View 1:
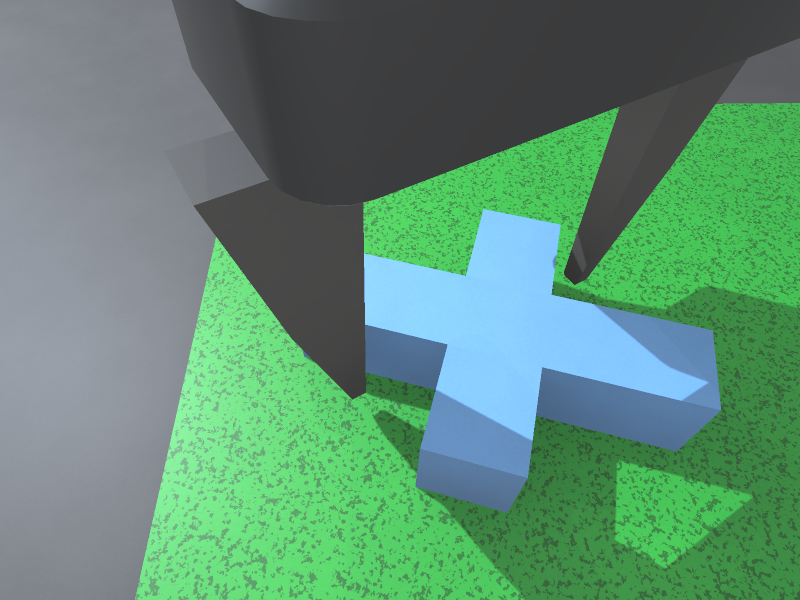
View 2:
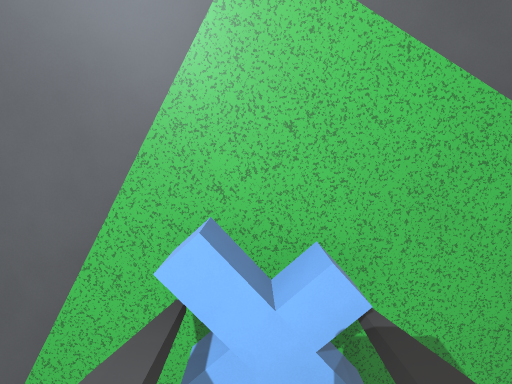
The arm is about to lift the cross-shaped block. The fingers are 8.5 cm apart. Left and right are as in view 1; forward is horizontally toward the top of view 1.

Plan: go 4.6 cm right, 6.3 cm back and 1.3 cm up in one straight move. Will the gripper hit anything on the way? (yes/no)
yes
